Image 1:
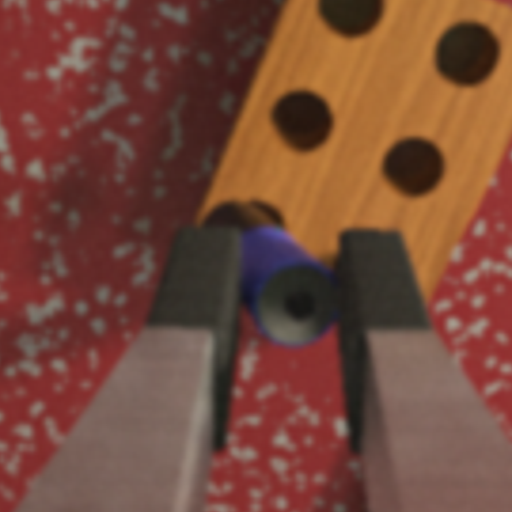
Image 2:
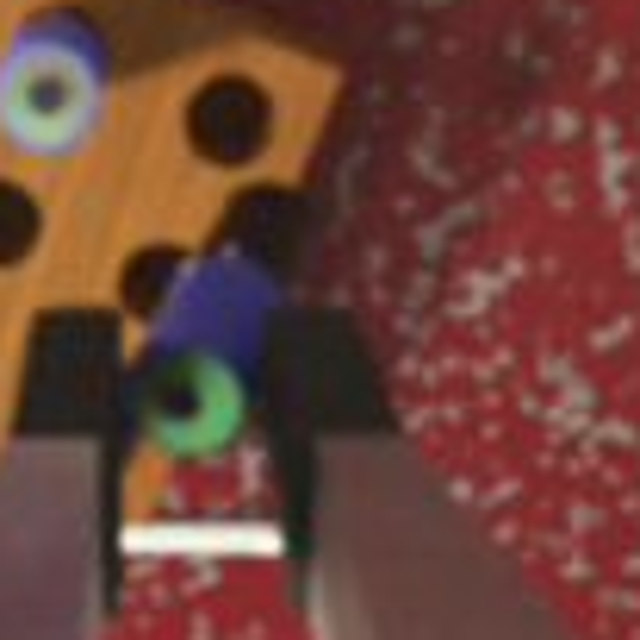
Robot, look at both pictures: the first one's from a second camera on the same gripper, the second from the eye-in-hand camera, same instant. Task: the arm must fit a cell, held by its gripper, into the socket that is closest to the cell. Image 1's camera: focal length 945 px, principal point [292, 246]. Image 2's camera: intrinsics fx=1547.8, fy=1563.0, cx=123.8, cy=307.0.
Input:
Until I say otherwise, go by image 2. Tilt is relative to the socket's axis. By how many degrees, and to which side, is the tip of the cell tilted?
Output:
15.0° to the right
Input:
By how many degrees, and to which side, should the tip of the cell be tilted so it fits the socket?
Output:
15.0° to the left
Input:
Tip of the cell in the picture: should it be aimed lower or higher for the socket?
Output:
lower
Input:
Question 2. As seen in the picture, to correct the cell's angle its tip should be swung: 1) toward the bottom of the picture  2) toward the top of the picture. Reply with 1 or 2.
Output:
1
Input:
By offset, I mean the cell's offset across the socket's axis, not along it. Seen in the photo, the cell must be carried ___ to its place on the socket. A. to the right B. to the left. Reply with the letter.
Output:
B
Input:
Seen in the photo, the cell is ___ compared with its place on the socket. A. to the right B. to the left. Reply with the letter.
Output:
A
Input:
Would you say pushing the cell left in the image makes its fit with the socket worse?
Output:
No
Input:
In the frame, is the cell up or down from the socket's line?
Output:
It's down from the line in the frame.
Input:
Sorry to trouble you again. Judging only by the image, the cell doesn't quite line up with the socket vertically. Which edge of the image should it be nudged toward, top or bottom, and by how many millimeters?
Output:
Top, 9 mm
